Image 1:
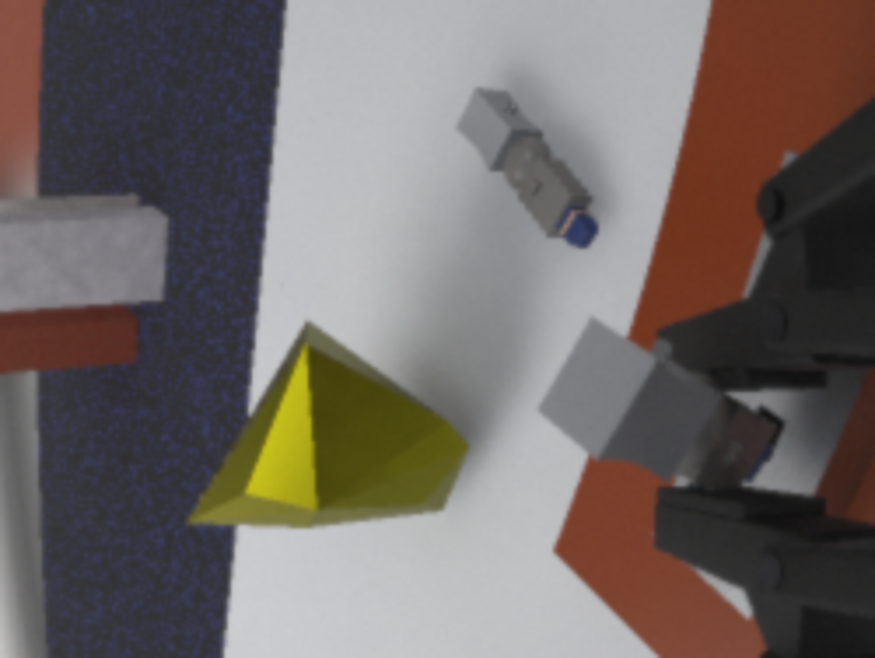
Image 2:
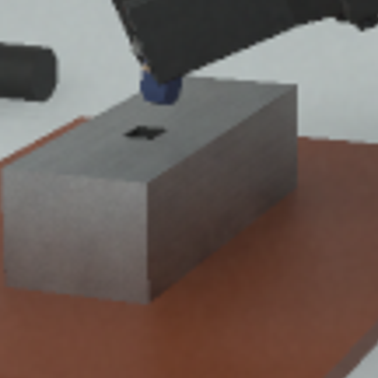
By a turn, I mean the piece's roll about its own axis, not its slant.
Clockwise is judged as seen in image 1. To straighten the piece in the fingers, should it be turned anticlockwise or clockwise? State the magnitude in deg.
31 degrees anticlockwise
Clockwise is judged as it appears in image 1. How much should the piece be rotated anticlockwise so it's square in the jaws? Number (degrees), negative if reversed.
31
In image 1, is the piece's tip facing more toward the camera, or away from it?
away
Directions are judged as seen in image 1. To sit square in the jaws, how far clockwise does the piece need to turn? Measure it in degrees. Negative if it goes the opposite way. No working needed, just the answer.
-31
